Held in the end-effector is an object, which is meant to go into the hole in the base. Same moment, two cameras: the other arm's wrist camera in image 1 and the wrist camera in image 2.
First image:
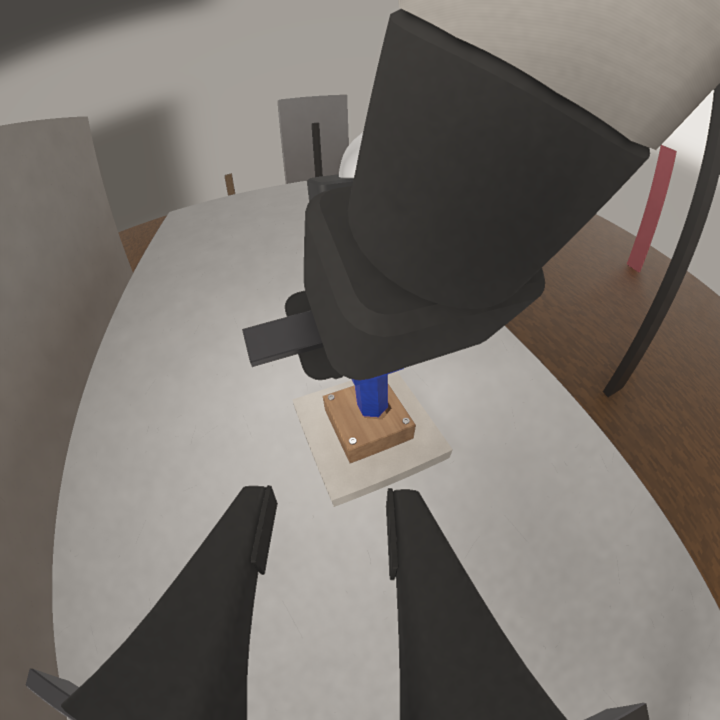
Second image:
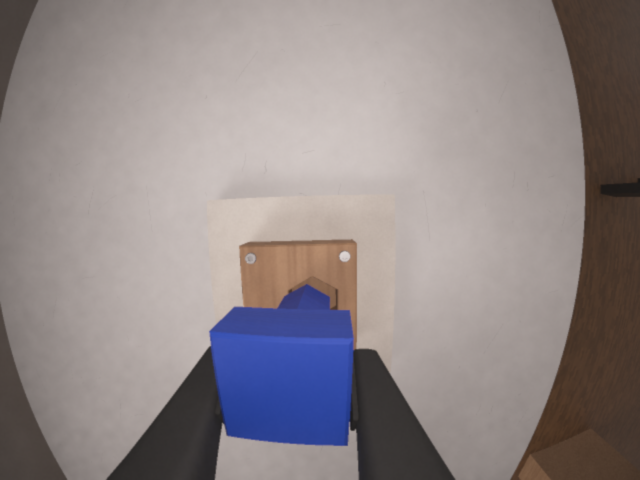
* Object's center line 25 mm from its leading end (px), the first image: [371, 383]
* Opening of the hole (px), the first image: [375, 406]
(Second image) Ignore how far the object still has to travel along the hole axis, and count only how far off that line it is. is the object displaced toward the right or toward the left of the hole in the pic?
toward the left
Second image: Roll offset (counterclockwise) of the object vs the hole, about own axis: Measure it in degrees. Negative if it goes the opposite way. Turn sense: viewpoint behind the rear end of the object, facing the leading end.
-1.5
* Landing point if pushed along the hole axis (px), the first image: [372, 408]
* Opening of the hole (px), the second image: [313, 304]
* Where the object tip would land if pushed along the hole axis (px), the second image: [307, 306]
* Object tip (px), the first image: [372, 405]
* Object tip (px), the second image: [307, 309]
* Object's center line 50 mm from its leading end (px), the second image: [290, 366]
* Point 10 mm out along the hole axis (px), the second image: [312, 311]
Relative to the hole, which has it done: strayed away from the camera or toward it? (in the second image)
away
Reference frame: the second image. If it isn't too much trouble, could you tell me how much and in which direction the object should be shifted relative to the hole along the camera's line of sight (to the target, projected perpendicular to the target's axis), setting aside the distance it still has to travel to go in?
1.4 mm toward the camera
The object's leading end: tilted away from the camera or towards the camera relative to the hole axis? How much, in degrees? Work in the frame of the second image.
Towards, 0.6 degrees
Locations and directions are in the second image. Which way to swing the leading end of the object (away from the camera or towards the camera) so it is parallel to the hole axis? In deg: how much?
Away, 0.6 degrees
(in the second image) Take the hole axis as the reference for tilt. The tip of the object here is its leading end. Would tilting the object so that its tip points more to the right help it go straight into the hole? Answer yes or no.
no
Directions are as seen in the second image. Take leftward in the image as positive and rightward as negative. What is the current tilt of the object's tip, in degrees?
-2.8°
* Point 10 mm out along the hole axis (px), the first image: [375, 398]
